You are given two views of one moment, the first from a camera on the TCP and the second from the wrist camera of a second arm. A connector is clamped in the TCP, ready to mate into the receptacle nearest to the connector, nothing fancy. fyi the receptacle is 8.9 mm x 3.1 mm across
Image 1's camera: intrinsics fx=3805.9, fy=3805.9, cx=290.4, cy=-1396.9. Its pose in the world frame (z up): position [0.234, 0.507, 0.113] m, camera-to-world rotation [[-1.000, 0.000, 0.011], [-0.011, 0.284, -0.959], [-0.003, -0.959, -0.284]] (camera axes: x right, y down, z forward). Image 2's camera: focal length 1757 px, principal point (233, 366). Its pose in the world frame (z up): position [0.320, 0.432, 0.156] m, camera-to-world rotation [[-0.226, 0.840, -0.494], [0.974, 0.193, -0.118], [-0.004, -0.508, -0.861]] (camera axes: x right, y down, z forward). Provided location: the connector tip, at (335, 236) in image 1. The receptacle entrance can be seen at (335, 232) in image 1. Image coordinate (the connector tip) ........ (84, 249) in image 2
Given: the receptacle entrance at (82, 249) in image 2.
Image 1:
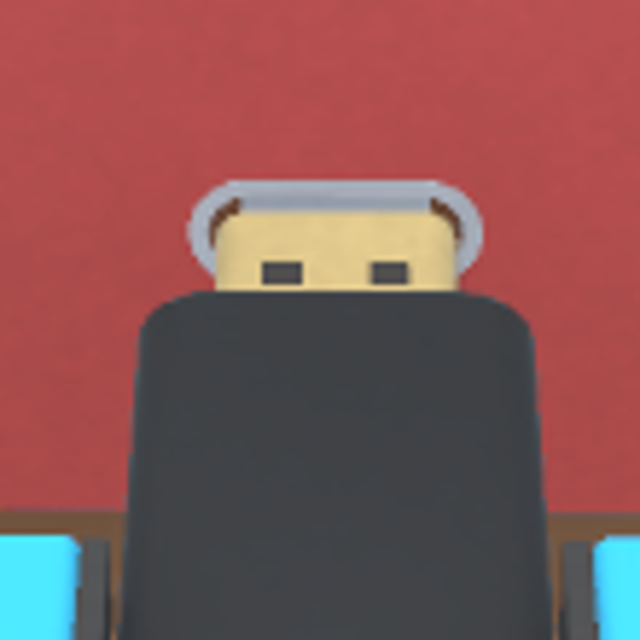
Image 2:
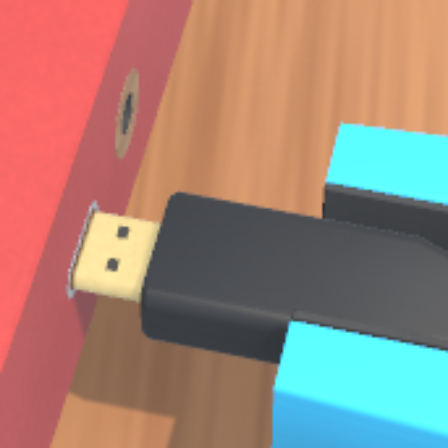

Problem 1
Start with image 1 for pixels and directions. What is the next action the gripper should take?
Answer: It's lined up and straight, so push it straight in.
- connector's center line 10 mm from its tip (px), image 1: (335, 453)
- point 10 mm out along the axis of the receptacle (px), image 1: (336, 448)
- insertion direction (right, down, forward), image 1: [0.01, -0.28, 0.96]
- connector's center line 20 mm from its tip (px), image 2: (295, 290)
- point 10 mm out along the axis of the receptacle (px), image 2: (187, 269)
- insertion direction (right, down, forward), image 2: [-0.97, -0.19, 0.12]
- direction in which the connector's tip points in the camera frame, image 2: [-0.97, -0.19, 0.12]
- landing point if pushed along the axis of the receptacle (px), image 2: (82, 249)
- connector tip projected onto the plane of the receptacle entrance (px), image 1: (335, 233)
